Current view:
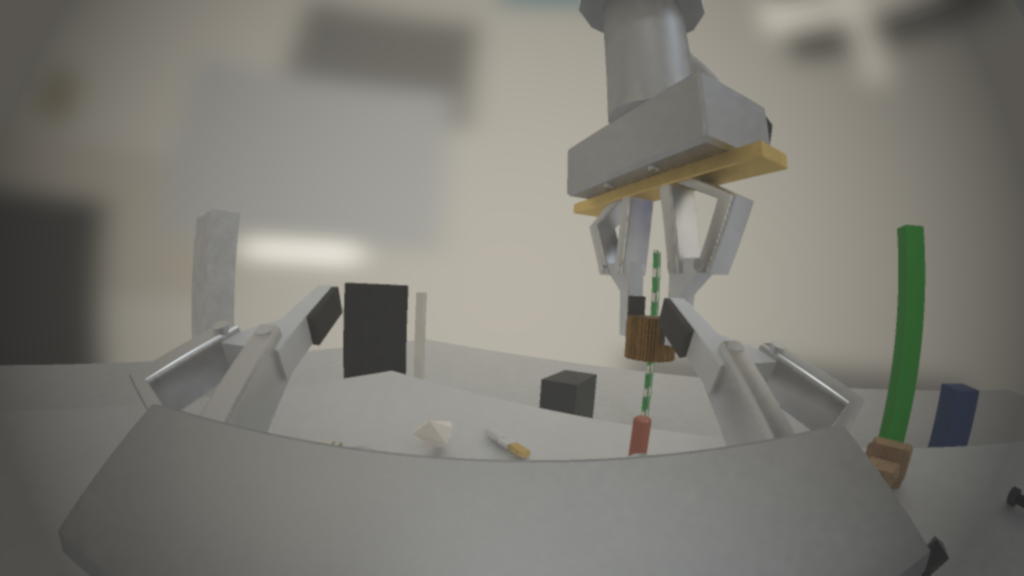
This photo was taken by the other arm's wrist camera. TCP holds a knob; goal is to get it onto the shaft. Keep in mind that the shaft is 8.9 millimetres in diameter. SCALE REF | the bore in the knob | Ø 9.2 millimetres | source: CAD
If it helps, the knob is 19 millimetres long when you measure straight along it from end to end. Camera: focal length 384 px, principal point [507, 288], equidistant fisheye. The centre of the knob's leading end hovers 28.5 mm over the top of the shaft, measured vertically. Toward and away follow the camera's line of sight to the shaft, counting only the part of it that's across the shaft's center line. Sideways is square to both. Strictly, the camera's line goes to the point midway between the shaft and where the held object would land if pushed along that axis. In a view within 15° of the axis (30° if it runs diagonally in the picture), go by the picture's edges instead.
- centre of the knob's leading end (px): [649, 357]
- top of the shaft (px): [642, 417]
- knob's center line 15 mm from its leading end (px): [652, 325]
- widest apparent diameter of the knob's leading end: 47 px
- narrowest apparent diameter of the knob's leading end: 8 px
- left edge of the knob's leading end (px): [626, 356]
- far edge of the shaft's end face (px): [643, 415]
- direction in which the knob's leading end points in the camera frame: [-0.05, 1.00, 0.00]
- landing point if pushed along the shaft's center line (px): [642, 417]
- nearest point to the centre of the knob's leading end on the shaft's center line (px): [649, 357]
